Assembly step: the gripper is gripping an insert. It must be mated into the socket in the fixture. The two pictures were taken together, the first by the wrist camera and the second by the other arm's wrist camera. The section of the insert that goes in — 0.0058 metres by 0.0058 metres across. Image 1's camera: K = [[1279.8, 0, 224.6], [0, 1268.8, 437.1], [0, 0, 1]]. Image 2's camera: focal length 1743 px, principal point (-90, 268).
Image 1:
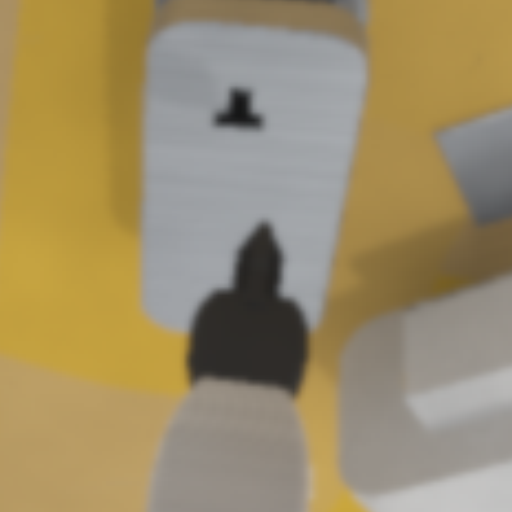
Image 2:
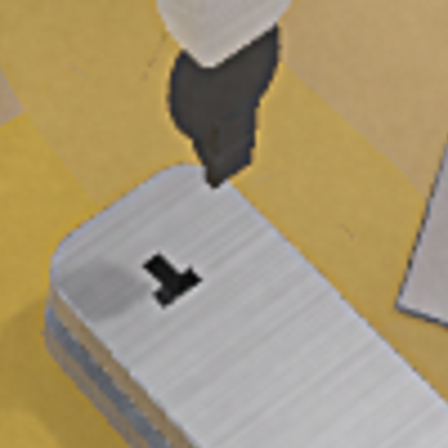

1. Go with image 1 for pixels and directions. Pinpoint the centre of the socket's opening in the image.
(239, 108)
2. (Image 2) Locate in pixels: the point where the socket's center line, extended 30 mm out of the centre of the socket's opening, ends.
(196, 155)
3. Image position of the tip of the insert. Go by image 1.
(263, 229)
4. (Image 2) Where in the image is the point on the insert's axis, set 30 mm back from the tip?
(228, 20)
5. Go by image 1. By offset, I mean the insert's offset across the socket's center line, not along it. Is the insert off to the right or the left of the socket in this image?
The right
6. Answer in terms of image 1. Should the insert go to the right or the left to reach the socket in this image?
The left
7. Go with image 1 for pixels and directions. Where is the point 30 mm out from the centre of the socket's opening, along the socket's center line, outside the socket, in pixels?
(225, 275)
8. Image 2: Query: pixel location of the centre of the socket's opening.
(167, 276)
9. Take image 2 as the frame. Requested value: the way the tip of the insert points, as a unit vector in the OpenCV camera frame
[0.11, 0.49, 0.87]
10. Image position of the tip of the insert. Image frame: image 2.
(215, 175)
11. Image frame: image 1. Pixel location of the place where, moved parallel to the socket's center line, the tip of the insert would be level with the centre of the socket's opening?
(270, 113)
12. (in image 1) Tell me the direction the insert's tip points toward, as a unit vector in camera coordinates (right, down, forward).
[0.10, -0.76, 0.64]
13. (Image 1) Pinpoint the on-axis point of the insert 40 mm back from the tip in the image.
(230, 484)
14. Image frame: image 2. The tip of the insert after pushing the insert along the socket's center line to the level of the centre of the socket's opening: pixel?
(192, 260)
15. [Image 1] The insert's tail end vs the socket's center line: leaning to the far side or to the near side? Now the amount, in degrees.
near side, 5°
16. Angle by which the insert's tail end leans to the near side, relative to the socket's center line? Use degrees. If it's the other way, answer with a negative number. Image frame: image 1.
+5
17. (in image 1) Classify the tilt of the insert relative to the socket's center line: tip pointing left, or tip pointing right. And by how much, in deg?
right, 3°
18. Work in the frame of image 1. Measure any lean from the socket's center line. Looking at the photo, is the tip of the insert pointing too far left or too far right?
It's pointing too far right.
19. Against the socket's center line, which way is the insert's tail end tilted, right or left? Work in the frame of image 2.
left
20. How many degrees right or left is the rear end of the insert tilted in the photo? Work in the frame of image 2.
5° left.
